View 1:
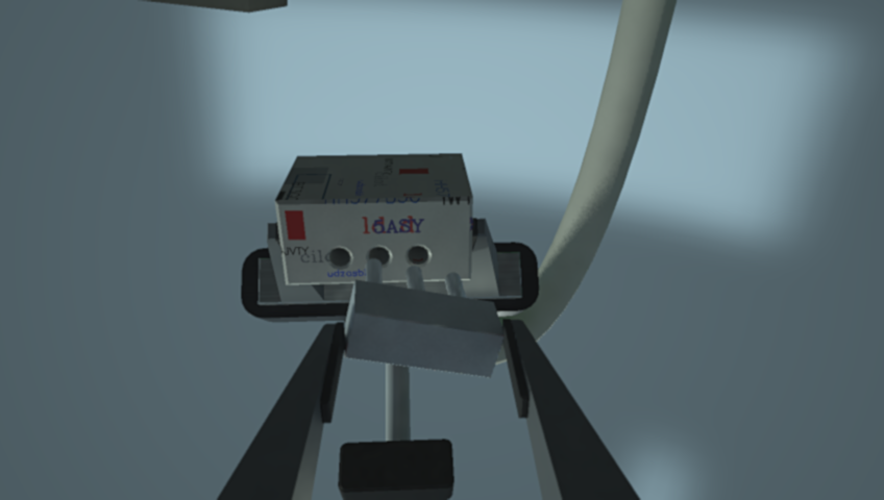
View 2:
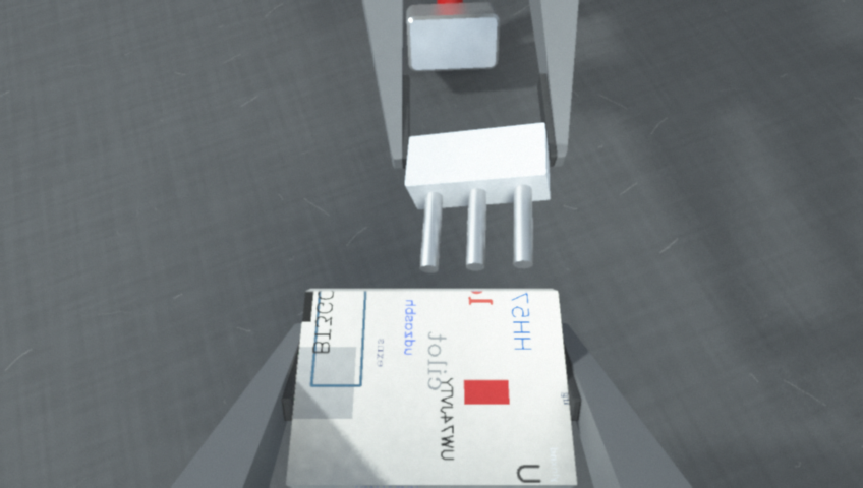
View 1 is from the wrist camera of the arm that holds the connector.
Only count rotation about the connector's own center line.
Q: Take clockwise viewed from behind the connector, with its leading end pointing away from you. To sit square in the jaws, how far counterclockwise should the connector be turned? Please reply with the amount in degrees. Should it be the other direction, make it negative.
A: 14.4

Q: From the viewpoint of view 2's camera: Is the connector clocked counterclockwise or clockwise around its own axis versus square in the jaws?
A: counterclockwise

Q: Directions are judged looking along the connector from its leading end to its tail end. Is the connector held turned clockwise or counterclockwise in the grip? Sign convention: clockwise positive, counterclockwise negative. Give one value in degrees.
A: -14.4

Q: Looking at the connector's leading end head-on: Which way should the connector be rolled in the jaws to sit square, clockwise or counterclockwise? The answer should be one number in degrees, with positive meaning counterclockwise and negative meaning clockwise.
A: -14.4
